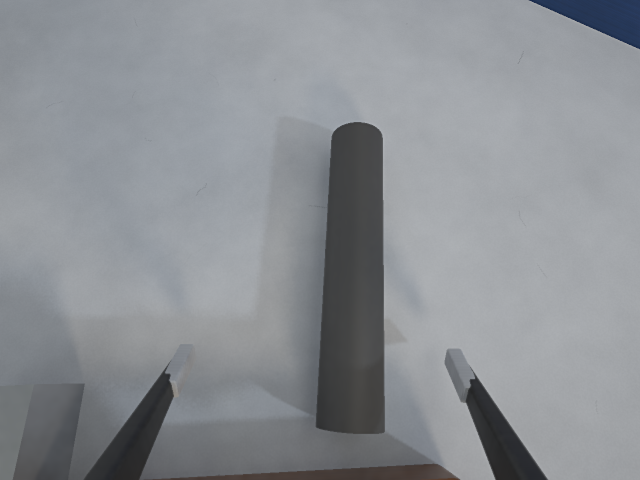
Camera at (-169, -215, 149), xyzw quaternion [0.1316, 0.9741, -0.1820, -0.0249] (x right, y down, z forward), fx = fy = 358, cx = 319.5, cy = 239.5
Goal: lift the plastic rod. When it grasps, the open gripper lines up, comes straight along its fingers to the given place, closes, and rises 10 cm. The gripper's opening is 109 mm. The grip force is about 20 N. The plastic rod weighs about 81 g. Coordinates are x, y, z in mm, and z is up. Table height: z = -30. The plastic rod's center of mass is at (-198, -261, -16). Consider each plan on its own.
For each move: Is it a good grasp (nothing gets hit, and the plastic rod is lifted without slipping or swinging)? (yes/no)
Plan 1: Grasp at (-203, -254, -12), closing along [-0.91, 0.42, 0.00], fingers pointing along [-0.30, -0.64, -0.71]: yes
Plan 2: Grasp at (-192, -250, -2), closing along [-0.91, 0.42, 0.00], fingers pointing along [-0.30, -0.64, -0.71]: no
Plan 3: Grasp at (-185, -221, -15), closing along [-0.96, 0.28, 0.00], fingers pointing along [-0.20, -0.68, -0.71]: yes
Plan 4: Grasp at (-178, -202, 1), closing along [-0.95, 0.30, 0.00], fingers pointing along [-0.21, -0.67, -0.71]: no
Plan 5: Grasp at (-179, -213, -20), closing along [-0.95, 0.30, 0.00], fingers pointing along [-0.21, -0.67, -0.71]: yes
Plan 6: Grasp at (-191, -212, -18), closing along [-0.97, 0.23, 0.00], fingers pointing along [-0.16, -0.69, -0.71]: yes
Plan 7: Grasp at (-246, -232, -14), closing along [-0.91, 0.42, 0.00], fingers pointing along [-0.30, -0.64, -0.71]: no
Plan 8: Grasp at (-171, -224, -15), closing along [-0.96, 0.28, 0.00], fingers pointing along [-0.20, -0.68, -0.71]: yes
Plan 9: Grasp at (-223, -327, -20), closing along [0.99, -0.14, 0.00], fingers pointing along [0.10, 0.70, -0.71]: no
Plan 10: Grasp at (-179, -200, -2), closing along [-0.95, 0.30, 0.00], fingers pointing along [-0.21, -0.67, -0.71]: no
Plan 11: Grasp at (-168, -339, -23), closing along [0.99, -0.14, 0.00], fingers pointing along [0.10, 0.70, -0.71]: no
